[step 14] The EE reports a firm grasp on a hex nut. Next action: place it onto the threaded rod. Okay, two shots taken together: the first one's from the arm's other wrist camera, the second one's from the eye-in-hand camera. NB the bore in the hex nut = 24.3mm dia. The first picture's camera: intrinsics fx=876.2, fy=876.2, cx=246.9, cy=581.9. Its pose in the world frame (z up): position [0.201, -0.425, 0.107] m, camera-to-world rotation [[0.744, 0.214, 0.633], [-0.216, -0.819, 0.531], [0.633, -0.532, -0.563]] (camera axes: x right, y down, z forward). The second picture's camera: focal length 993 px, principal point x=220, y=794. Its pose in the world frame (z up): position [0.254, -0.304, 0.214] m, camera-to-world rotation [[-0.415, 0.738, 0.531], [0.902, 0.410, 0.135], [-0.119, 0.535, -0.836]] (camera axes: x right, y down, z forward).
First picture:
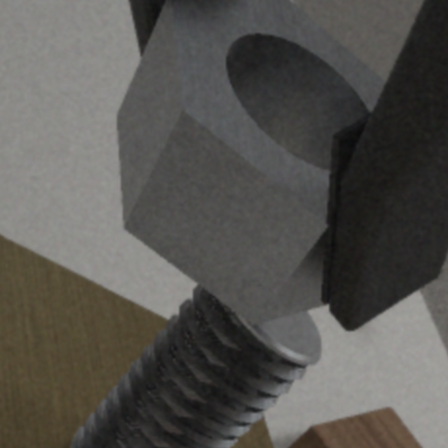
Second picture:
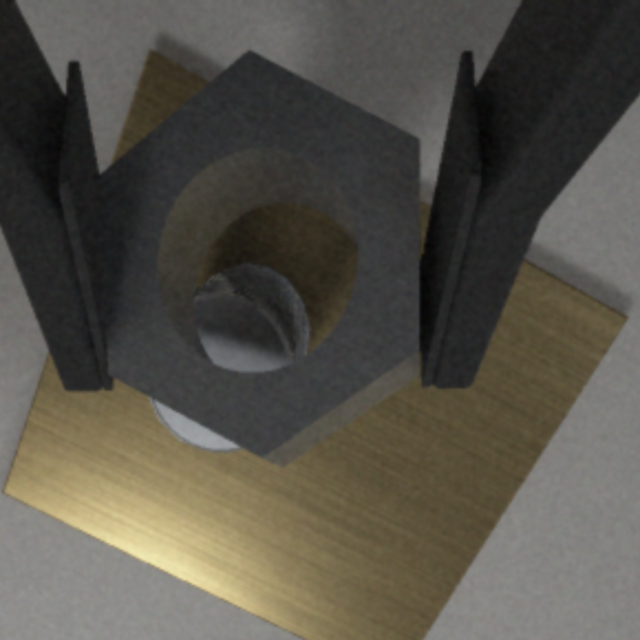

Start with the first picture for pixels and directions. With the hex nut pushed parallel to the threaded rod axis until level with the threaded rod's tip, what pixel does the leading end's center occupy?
x=203, y=253
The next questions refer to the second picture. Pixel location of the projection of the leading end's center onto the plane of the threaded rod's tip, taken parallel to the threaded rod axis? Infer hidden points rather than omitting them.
x=283, y=293
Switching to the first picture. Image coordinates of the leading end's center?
x=236, y=211
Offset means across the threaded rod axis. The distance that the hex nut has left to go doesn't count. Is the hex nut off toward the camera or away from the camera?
toward the camera
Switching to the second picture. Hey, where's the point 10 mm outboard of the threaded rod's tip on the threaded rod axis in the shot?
x=210, y=389
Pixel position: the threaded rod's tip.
x=219, y=376
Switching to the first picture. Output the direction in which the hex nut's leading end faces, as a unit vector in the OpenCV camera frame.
[-0.47, 0.39, 0.79]
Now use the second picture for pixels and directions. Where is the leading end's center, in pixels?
x=279, y=300
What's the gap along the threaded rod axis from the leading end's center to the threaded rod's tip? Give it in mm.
8.6 mm
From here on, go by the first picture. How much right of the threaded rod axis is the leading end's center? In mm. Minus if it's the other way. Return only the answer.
-14.1
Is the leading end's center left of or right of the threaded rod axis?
Left
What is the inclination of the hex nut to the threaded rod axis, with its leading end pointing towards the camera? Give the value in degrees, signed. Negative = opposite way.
-17.3
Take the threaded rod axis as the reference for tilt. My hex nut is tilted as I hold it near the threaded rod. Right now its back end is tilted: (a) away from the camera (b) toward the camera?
b
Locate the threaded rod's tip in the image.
x=274, y=306
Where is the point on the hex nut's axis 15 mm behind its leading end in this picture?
x=285, y=134
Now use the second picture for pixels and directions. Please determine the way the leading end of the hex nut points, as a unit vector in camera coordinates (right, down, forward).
[0.19, -0.25, 0.95]
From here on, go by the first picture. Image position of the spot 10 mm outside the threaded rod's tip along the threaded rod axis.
x=314, y=262
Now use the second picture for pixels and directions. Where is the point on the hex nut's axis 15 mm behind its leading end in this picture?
x=262, y=274
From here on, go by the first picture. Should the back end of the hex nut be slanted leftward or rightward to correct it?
It should be slanted rightward.
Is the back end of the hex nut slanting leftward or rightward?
It slants leftward.
